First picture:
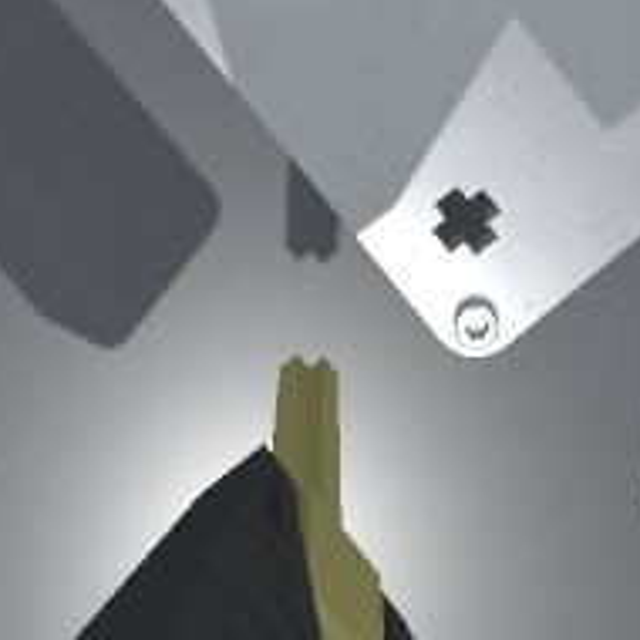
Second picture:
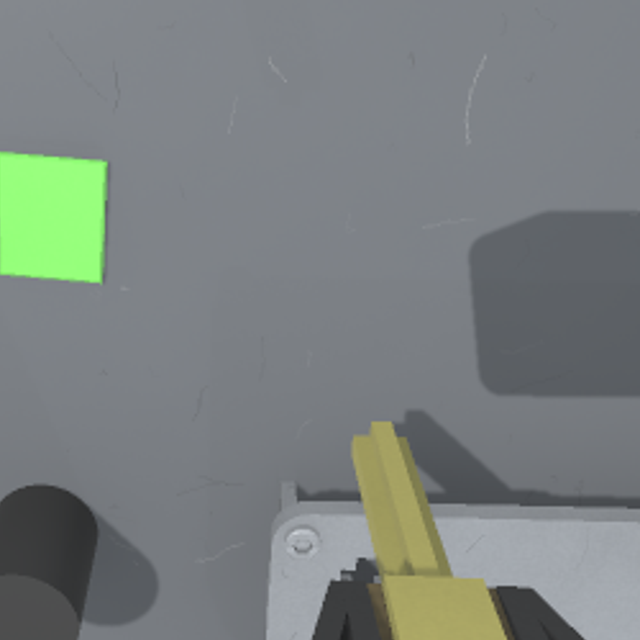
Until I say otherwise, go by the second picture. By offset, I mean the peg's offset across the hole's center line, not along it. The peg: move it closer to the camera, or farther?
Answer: Farther

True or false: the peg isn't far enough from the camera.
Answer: True

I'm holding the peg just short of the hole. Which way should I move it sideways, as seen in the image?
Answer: Left.

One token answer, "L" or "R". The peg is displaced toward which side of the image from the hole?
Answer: R
